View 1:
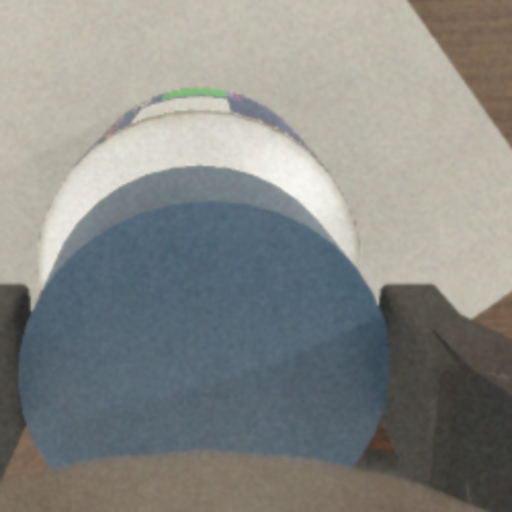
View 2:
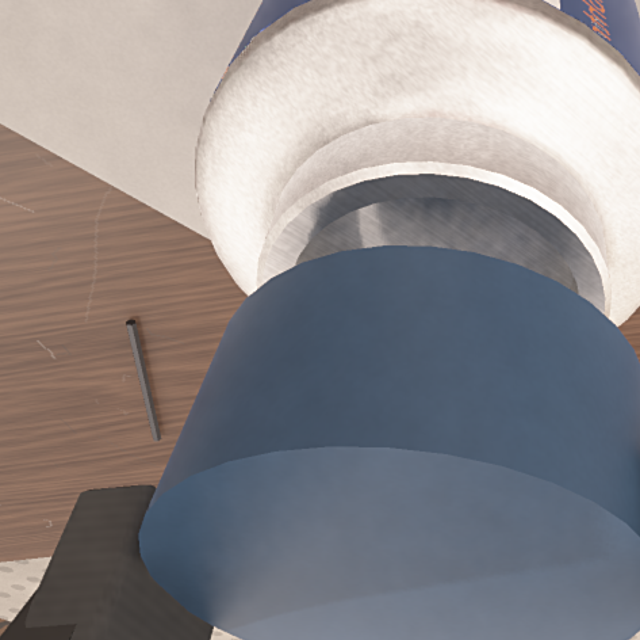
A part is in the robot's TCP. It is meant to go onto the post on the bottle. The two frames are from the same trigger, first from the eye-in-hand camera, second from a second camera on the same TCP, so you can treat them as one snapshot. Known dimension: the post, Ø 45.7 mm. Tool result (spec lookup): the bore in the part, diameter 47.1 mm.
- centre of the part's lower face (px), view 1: (198, 313)
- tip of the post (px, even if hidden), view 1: (198, 307)
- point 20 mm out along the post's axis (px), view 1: (197, 355)
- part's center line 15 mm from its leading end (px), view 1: (203, 352)
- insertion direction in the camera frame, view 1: [0.00, -0.28, 0.96]
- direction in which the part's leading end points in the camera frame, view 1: [-0.06, -0.28, 0.96]
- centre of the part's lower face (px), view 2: (436, 403)
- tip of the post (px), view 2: (437, 314)
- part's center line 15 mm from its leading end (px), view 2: (419, 512)
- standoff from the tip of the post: 11.7 mm
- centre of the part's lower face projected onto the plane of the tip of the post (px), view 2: (442, 334)
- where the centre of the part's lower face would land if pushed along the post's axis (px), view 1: (199, 288)

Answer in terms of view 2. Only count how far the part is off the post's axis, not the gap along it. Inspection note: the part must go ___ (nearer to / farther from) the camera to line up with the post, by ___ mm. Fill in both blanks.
Nearer to, 3.7 mm

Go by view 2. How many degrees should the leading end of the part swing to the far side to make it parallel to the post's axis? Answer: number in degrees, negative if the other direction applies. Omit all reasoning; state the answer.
1

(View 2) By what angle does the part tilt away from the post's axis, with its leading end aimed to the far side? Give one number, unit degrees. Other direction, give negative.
-1

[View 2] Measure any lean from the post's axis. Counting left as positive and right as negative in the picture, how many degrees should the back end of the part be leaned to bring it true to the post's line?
-3°

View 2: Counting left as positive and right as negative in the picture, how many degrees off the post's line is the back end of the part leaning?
3°

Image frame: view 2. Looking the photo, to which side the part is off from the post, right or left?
Right

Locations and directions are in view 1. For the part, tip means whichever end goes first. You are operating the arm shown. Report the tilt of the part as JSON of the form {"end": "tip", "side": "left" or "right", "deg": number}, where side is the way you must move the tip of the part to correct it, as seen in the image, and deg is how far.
{"end": "tip", "side": "right", "deg": 3}

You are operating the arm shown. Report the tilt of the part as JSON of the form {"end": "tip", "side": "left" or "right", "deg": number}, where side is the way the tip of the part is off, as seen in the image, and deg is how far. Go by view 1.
{"end": "tip", "side": "left", "deg": 3}
